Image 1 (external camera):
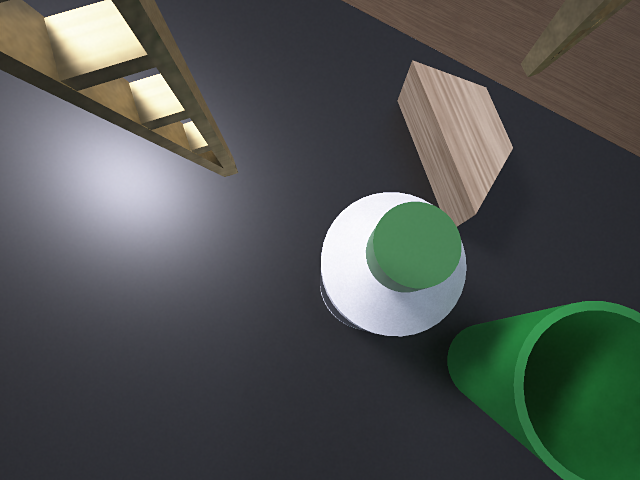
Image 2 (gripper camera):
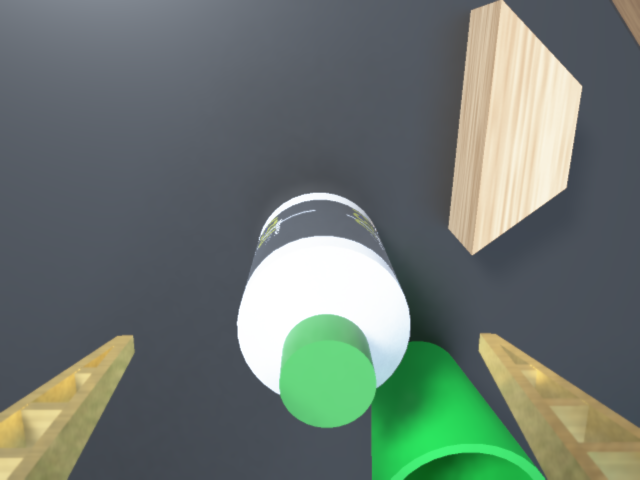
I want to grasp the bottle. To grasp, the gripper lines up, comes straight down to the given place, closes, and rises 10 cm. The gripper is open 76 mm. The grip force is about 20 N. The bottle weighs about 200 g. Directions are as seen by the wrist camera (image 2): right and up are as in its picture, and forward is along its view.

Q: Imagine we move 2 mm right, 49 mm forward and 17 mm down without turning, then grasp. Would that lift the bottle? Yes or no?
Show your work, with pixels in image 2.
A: Open fingertips: (192, 372) and (443, 370)
Their height above the table: 117 mm
Way in: clear.
The fingers overlap it by 10 mm from their tips.
Width at the pads: 27 mm
Once gripped, the pads press on it head-on.
Weight: about 200 g
Center of mass: (321, 291), 1 mm horizontally from the middle of where it's gripped
The pads can hold that.
Answer: Yes
